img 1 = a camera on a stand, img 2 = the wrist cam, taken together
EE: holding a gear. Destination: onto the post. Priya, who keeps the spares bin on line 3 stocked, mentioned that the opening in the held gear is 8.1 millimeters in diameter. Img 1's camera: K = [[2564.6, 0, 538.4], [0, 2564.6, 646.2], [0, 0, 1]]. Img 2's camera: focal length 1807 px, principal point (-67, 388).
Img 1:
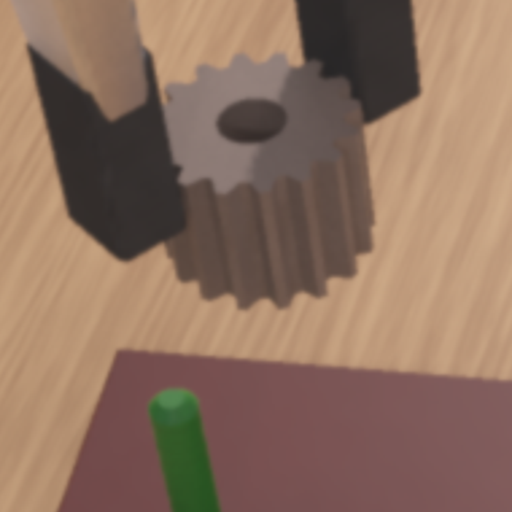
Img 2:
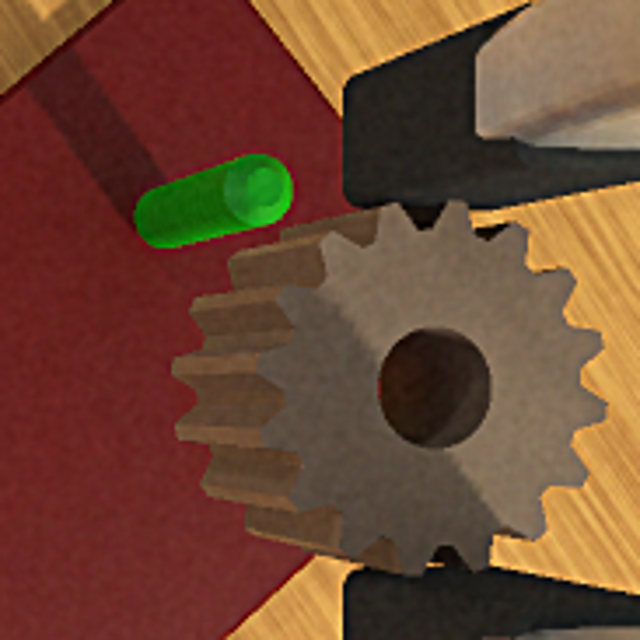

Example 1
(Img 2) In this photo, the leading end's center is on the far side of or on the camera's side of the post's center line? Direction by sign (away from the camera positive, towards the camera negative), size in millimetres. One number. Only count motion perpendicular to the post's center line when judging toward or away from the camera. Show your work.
Img 2: leading end at (328, 388), post at (264, 187)
Img 1: leading end at (271, 238), post at (171, 398)
Let g be the gap along the axis, d the offset away from img 2's camera, and s the offset downward in img 2
s ≈ 16.6 mm
In img 2 it looks 0.5 mm out along the axis: 0.37 g + 0.92 d - 0.13 s = 0.5
In img 1 it looks 16.1 mm out along the axis: 0.72 g + 0.57 d + 0.4 s = 16.1
Solving: g = 15.9 mm, d = -3.5 mm
So: -3.5
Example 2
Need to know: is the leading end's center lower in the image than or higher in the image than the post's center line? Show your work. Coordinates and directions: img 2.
Leading end at (328, 388), post at (264, 187)
Gap along the axis ≈ 16.0 mm
Pushed straight on, it lands at (253, 388)
Its miss has a component of 196.3 px down in the image
Scale that way ≈ 11.85 px/mm
Offset = 196.3 / 11.85 = 16.6 mm
So: lower
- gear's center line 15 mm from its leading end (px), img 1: (254, 139)
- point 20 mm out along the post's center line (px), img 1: (144, 275)
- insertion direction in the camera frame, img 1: [0.04, 0.63, 0.77]
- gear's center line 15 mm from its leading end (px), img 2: (417, 388)
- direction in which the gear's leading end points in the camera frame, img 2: [-0.18, 0.00, 0.98]
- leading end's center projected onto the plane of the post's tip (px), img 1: (287, 335)
